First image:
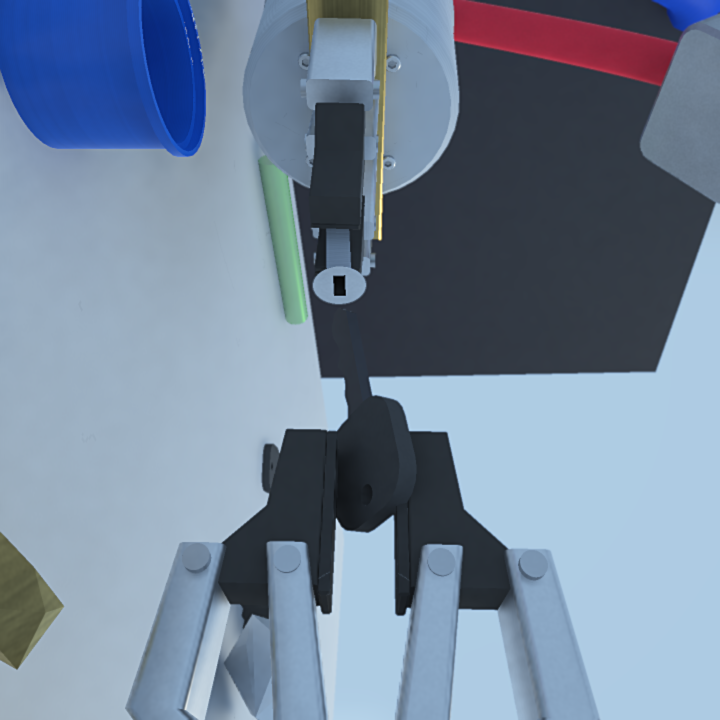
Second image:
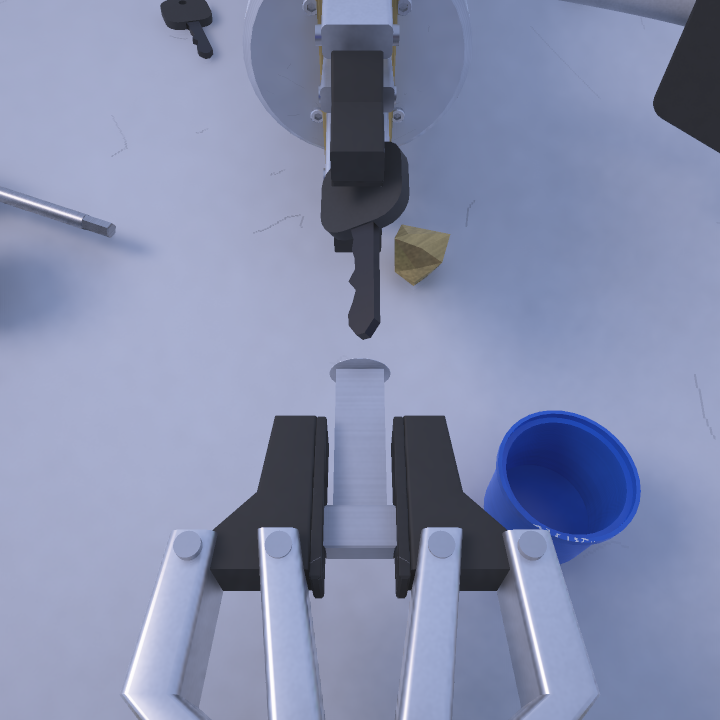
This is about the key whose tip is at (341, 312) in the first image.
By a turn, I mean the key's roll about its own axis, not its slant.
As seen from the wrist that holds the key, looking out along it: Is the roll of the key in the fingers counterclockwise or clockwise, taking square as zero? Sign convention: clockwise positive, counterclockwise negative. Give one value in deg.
31
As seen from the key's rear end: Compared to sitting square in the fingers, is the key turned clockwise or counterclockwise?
clockwise
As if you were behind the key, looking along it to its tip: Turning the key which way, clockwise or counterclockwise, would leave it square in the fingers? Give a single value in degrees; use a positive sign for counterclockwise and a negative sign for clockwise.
31
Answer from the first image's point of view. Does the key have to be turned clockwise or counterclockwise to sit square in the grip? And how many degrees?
counterclockwise, 31 degrees
